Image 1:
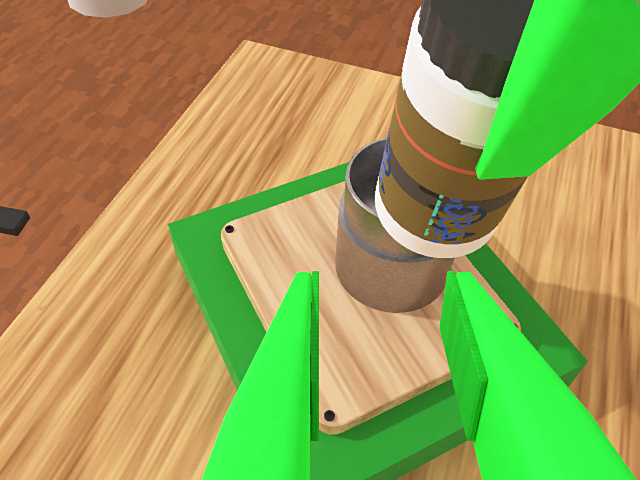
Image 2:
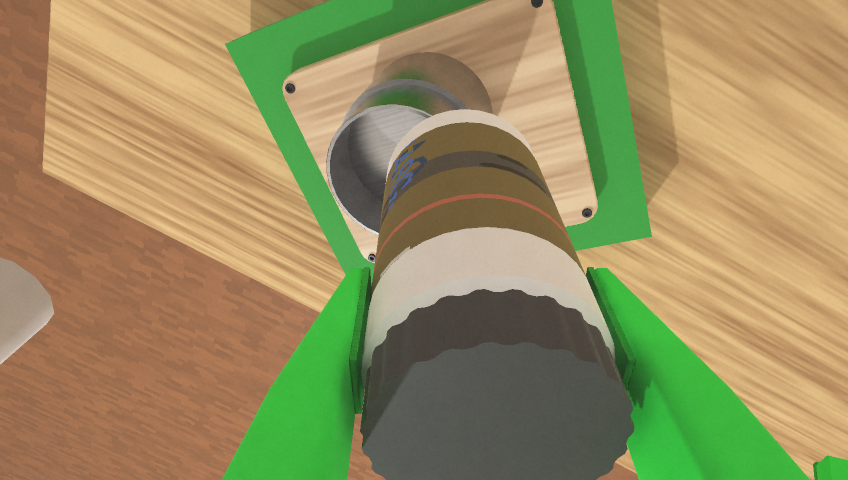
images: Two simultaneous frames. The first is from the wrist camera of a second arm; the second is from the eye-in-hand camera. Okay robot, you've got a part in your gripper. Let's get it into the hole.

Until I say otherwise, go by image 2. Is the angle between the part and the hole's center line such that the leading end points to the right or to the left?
left
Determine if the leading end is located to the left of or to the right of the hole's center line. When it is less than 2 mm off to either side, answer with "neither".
right
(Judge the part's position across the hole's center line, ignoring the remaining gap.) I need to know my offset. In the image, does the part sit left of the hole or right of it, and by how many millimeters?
Right of it, 19.5 mm
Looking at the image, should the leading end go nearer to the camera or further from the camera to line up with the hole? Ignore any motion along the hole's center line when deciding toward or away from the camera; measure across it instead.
further
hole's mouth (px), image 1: [408, 177]
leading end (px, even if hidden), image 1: [436, 205]
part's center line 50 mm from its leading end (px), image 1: [470, 119]
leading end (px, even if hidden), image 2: [461, 179]
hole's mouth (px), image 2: [398, 178]
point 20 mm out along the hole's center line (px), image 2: [383, 207]
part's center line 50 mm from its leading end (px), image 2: [473, 273]
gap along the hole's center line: 6.8 mm
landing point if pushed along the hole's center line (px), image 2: [463, 170]
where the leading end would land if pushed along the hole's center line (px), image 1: [433, 217]
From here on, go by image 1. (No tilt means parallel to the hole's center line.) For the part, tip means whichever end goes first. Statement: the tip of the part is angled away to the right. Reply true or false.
false
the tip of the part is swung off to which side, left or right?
left
